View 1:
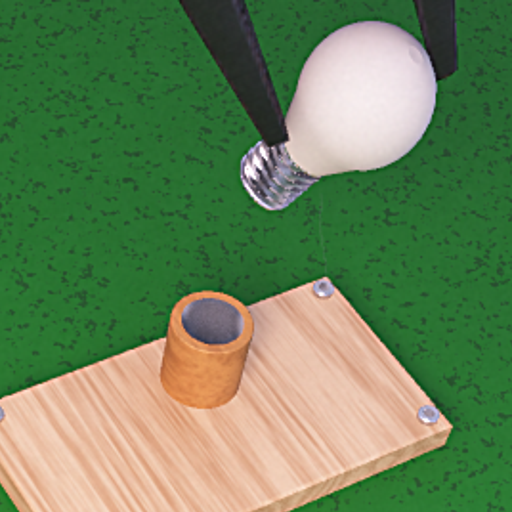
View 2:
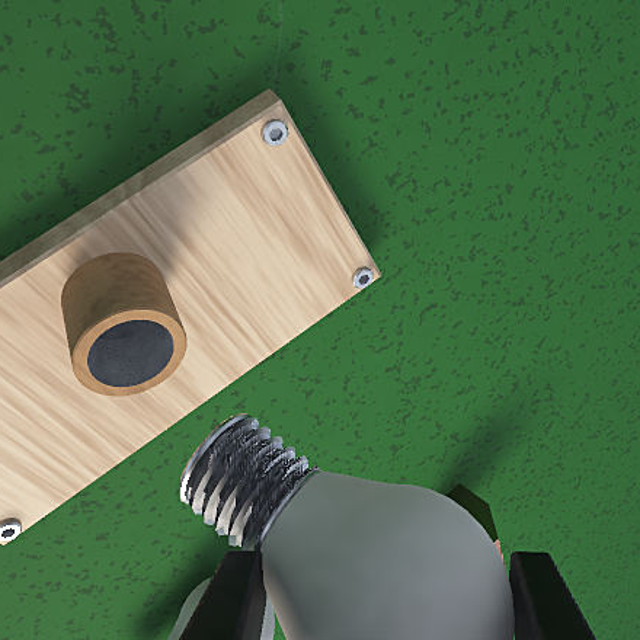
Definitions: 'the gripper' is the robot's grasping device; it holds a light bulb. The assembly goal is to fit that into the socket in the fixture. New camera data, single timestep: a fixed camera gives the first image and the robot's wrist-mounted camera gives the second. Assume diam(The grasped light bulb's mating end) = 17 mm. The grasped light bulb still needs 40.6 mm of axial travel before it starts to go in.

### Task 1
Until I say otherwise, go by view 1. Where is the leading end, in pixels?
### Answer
(263, 182)
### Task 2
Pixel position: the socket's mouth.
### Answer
(212, 321)
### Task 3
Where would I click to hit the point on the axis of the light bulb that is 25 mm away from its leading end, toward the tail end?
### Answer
(330, 126)
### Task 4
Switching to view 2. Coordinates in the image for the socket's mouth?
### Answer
(131, 354)
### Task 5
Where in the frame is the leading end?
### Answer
(214, 454)
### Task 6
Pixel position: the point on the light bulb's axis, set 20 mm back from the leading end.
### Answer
(308, 531)
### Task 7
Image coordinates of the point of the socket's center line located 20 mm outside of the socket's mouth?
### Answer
(151, 419)
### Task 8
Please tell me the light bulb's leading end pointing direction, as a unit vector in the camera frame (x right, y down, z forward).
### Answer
[-0.81, -0.46, 0.37]
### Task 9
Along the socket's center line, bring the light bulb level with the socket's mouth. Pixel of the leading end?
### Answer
(161, 313)
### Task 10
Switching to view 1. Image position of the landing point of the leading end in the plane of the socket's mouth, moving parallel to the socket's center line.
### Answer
(235, 299)
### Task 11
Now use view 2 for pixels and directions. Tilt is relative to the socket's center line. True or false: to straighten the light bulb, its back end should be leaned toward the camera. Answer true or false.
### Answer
true
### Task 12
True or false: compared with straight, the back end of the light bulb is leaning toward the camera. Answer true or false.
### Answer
false
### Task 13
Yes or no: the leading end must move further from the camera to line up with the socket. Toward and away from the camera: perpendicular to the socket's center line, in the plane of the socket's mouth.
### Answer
yes
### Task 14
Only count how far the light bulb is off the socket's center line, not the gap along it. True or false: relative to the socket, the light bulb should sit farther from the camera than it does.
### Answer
True
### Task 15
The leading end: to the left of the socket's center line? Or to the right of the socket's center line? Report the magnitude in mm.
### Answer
8.1 mm right
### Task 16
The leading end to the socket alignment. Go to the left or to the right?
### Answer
left
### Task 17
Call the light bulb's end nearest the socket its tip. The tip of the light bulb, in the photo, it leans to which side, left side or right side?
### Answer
left
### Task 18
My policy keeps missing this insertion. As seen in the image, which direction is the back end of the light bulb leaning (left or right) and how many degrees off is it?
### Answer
Right, 27.0 degrees
